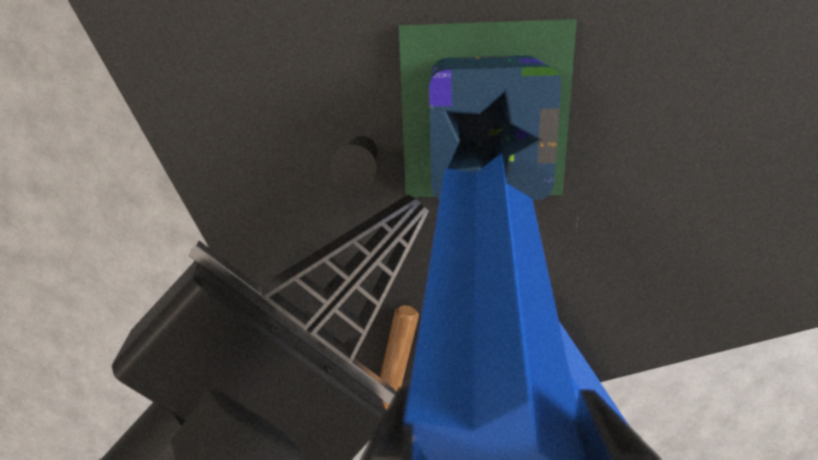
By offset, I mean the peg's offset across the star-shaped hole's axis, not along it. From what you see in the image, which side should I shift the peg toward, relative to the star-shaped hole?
The right
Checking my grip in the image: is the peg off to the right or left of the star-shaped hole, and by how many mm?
Left, 7.8 mm
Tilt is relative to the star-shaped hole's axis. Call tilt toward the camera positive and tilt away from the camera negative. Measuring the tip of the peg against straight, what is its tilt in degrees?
+3°
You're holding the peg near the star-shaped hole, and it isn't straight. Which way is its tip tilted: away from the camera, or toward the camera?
toward
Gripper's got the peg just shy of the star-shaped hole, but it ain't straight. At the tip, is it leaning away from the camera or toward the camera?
Toward
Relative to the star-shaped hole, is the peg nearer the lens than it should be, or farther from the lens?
Farther
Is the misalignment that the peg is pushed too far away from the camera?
Yes
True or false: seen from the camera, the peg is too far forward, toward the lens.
False
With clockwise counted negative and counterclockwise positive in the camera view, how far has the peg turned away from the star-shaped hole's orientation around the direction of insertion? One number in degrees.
-2°
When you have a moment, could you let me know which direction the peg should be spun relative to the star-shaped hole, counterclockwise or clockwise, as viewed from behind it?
Counterclockwise
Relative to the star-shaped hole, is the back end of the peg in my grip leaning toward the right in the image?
No
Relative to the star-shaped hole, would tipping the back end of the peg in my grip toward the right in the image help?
Yes
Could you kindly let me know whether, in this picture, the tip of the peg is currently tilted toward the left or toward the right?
The tip is tilted toward the right.
